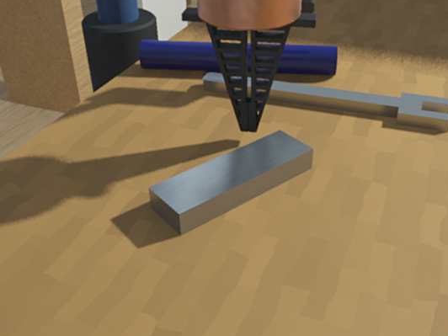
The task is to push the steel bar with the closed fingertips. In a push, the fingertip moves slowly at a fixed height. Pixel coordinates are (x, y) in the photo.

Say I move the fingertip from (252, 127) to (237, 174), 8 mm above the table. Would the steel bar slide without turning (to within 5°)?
No
